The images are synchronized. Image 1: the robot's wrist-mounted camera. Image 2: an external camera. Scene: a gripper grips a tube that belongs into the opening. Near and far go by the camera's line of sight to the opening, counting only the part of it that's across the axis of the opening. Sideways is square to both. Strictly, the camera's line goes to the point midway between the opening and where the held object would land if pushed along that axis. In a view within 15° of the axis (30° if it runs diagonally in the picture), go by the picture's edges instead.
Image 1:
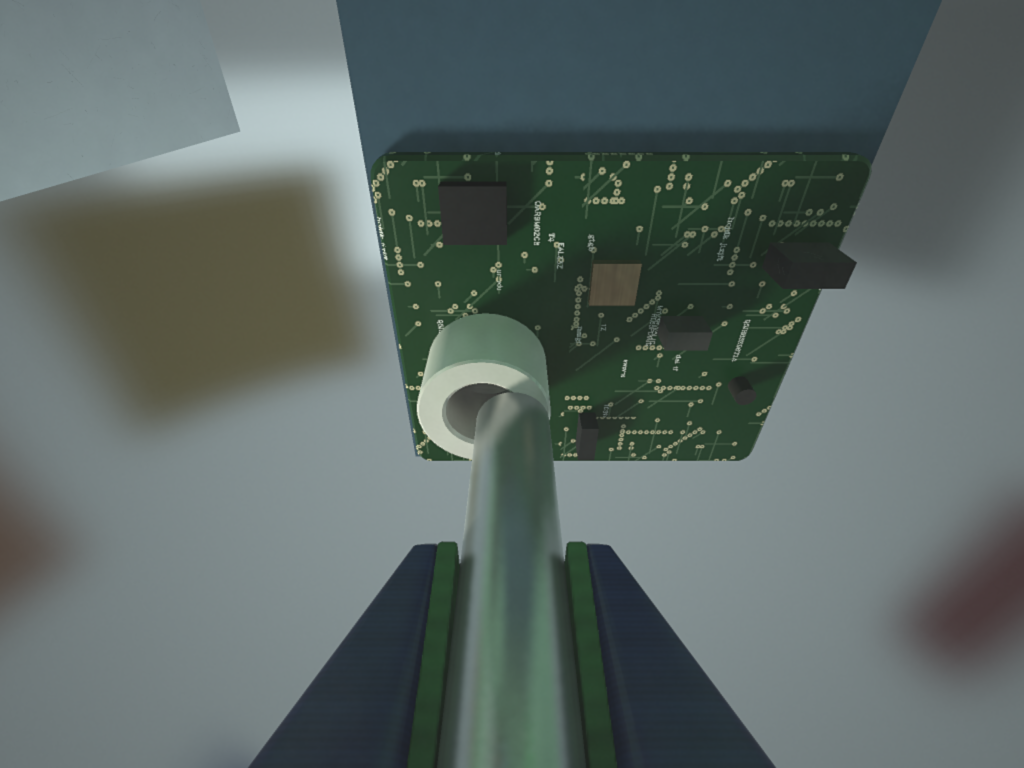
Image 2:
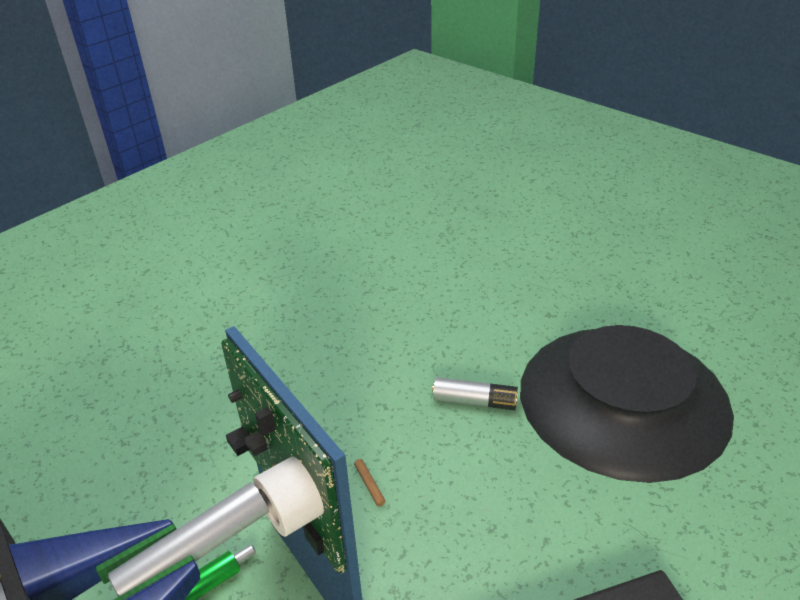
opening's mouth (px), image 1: (483, 415)
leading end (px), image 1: (512, 423)
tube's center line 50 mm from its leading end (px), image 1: (511, 735)
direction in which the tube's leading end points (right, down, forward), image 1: [0.00, -0.52, 0.85]
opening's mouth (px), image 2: (269, 507)
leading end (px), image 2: (259, 496)
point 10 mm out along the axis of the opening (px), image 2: (244, 521)
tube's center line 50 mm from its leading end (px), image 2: (135, 578)
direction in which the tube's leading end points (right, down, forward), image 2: [0.80, -0.47, 0.38]
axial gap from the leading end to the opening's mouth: 0.8 mm
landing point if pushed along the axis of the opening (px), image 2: (261, 495)
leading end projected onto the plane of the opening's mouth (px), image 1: (512, 419)
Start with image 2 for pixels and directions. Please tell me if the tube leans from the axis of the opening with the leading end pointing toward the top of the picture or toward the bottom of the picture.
up
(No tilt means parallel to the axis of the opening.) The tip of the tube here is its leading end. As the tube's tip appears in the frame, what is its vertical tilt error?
Tip tilted up
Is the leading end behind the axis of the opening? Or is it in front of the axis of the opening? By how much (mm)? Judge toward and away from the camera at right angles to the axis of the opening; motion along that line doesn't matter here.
behind, 2.3 mm
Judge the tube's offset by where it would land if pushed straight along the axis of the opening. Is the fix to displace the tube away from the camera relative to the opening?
No
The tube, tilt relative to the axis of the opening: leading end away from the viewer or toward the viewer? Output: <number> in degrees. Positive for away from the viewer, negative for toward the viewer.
-5
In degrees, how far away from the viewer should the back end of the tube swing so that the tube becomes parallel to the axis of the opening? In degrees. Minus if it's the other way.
-5
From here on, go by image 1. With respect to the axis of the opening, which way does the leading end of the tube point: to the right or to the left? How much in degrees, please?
0 deg
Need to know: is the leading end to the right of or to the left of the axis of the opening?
right
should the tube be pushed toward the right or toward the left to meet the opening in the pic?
toward the left
